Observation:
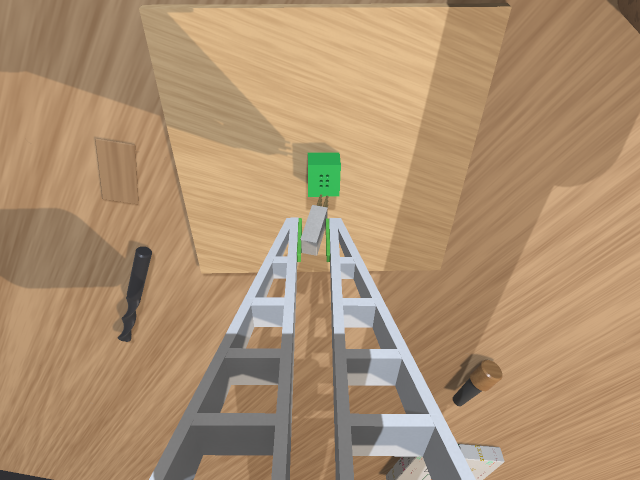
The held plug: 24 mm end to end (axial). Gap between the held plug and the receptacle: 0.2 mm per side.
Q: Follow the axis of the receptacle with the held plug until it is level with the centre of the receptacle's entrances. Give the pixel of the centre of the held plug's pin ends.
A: (323, 182)
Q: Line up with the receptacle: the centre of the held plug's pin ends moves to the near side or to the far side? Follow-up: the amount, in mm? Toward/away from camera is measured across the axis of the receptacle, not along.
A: 0.7 mm to the near side
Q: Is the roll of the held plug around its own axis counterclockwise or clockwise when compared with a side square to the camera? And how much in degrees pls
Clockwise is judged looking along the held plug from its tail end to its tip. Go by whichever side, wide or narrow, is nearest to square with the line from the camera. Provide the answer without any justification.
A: 12° counterclockwise
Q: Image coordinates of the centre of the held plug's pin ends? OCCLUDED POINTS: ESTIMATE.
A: (324, 200)
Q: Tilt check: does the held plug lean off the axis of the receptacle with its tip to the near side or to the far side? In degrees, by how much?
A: 10° to the near side
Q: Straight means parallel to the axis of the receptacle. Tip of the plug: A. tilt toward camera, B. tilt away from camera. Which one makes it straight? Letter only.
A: B
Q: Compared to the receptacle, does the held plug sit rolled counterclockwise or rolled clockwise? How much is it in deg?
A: 0°
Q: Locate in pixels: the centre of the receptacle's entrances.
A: (324, 181)
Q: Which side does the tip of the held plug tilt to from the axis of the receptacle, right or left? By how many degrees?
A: 16° right
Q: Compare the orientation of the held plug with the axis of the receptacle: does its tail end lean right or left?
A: Left
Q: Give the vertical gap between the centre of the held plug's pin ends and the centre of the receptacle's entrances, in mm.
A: 12.0
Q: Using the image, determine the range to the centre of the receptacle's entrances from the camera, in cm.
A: 19.2 cm
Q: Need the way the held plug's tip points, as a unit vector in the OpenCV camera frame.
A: [0.25, -0.77, 0.58]
